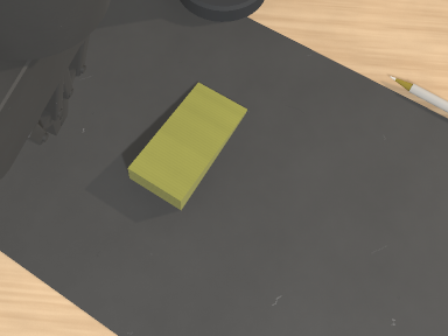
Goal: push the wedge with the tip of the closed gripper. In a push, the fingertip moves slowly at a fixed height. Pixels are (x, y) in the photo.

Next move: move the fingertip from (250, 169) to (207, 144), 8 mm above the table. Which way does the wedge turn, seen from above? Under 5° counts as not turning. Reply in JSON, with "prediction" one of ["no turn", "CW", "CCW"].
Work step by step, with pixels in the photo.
In the photo, it goes mostly left.
The center of mass is at (181, 152).
The push's line passes above the center of mass.
Pushing left, above the center of mass, turns it counterclockwise.
Answer: {"prediction": "CCW"}
